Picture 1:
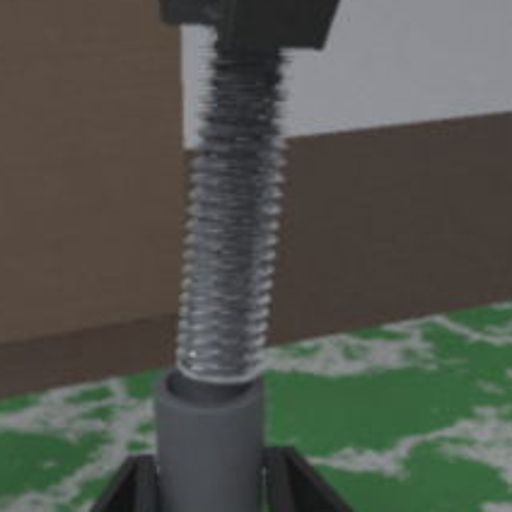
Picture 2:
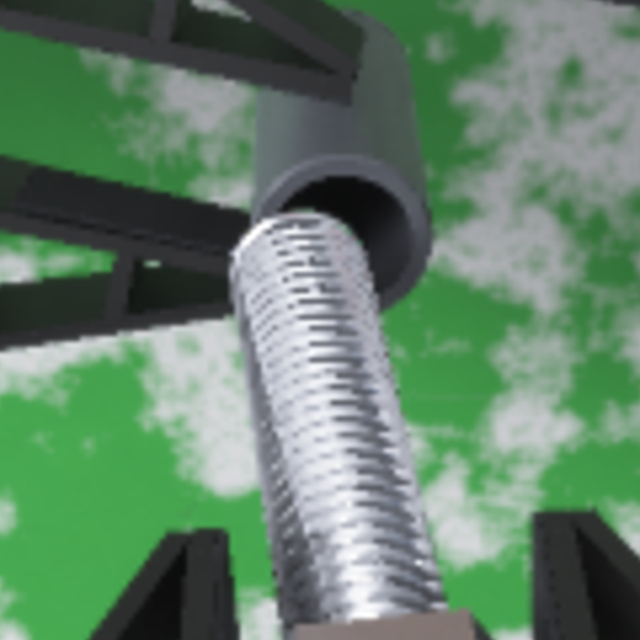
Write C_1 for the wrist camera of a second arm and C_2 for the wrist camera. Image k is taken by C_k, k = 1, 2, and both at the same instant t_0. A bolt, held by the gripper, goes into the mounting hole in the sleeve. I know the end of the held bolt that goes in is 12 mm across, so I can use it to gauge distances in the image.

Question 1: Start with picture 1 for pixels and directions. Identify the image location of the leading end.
(217, 369)

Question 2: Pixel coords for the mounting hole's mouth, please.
(208, 382)

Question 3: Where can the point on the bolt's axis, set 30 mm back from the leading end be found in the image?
(240, 141)

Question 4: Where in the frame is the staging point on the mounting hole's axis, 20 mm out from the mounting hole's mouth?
(204, 248)

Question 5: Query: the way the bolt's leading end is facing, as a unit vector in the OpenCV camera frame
[-0.06, 0.91, 0.41]

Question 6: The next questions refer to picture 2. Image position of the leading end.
(297, 265)

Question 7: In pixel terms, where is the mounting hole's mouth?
(341, 241)

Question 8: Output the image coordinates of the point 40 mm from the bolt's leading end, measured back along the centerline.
(356, 579)

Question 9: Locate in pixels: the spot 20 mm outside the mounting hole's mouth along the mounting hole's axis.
(346, 348)

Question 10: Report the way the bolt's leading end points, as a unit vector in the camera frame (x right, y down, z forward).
[-0.07, -0.63, 0.77]

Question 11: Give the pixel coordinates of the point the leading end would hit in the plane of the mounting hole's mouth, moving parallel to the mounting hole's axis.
(297, 246)

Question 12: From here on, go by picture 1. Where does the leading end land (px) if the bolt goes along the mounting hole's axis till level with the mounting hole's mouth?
(218, 394)

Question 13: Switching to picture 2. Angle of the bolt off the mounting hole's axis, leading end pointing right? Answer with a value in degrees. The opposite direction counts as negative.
-6

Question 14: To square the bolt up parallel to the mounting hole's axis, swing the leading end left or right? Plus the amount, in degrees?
right, 6°

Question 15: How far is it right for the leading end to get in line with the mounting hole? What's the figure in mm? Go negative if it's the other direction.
3.9

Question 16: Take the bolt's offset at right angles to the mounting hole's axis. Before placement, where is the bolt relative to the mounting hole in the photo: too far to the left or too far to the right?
It's too far to the left.

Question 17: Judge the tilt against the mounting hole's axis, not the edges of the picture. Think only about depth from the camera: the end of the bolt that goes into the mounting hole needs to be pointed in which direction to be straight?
Away from the camera

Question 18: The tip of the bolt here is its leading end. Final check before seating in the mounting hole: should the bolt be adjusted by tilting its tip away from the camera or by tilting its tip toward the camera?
It should be adjusted by tilting its tip 8° away from the camera.

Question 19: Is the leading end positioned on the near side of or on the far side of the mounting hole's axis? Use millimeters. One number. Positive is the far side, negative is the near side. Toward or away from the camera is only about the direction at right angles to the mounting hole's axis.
0.4

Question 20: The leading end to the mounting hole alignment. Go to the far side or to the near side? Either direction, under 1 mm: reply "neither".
neither
